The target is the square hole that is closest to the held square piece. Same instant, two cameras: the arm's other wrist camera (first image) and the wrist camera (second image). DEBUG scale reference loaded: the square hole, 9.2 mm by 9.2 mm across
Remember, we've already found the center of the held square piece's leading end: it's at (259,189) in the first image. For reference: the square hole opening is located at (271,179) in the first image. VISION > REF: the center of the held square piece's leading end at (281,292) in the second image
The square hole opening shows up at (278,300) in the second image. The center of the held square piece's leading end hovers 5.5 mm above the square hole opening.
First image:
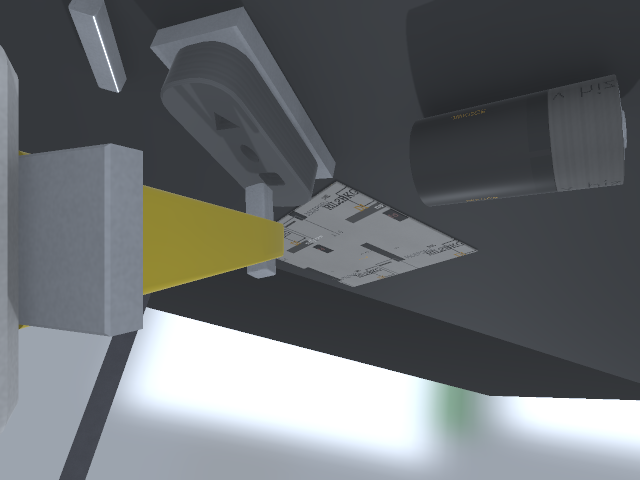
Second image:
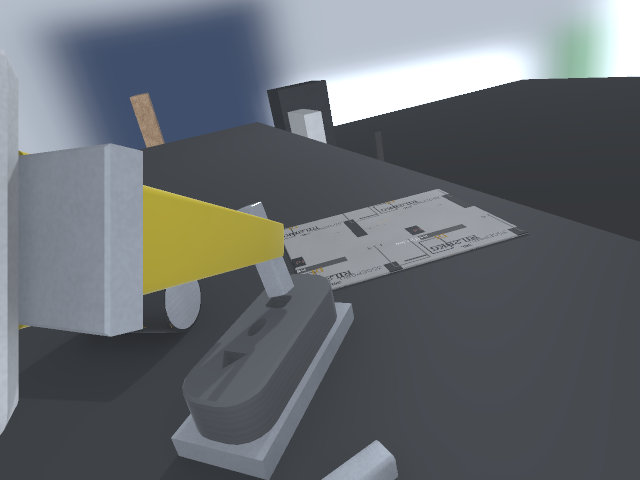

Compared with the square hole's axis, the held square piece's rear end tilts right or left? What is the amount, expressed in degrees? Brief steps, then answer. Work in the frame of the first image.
Tip at (259,189)
30 mm back along its center line: (261,257)
If it were straight, that would be at (240,256)
The difference has a component of 20.3 px right
At about 2.63 px/mm, that's 20.3 / 2.63 = 7.7 mm
Its rear end leans asin(7.7 / 30) = 15° that way, so its tip points left
Final answer: 15° right
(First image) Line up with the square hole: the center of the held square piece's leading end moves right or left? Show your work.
Tip at (259,189), square hole at (271,179)
Gap along the axis ≈ 5.5 mm
Pushed straight in, it lands at (262,177)
Its miss has a component of 9.5 px left
Scale that way ≈ 2.43 px/mm
Offset = 9.5 / 2.43 = 3.9 mm
Final answer: right
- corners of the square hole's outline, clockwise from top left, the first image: (256,173), (276,172), (286,184), (267,185)
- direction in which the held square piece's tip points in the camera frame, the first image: [-0.08, -0.92, 0.38]
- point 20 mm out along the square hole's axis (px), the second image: (267,258)
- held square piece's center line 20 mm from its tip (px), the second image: (263,246)
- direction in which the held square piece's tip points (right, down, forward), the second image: [0.34, 0.92, 0.19]
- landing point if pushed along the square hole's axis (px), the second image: (284,303)
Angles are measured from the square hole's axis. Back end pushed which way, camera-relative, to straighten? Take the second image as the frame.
Toward the camera.
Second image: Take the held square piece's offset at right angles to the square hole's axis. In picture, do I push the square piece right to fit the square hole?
No
